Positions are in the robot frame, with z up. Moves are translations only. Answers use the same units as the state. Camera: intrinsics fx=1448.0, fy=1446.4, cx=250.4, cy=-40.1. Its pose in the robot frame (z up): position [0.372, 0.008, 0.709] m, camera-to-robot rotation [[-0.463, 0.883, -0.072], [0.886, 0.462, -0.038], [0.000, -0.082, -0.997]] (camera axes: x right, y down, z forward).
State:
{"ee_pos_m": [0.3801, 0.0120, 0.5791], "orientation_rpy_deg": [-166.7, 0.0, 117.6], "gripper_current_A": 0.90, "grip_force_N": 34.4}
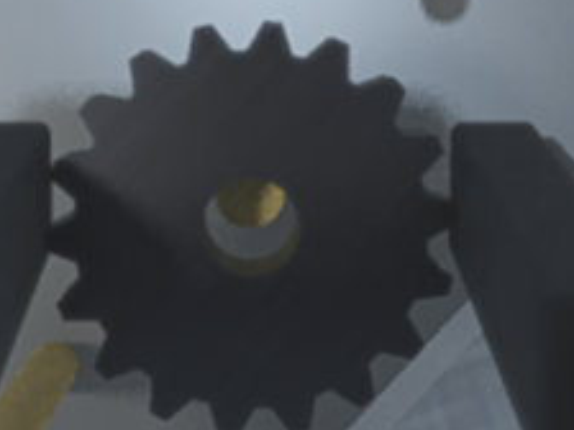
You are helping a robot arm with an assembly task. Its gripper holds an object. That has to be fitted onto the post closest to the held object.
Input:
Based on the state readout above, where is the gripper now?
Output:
[0.3801, 0.0120, 0.5791]
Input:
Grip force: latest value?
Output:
34.4 N
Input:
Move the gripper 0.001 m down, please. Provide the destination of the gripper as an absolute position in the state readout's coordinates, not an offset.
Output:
[0.3801, 0.0120, 0.5781]
